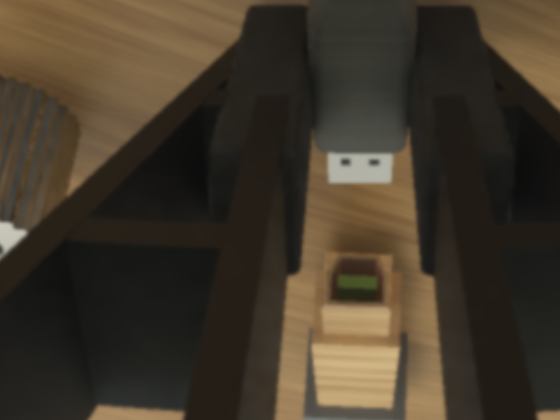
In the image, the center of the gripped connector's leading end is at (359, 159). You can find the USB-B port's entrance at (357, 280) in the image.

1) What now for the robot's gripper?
Roll the gripped connector 2.4° clockwise, as seen from its tail end. Then slide it straight in.

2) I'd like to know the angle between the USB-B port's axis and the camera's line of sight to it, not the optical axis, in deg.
22.8°

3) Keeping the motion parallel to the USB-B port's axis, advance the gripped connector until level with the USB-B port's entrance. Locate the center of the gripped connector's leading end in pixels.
(358, 279)

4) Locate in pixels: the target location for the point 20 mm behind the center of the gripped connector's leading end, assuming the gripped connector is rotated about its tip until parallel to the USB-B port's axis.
(360, 74)
